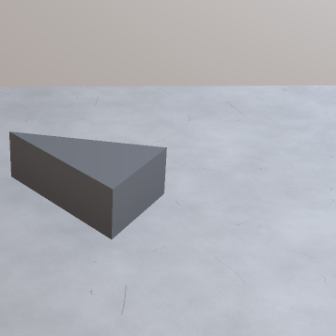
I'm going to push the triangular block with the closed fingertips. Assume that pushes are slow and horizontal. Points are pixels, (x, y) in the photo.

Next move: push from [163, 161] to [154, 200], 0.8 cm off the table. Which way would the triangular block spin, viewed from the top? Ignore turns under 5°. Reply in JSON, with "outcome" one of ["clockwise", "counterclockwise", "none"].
{"outcome": "clockwise"}
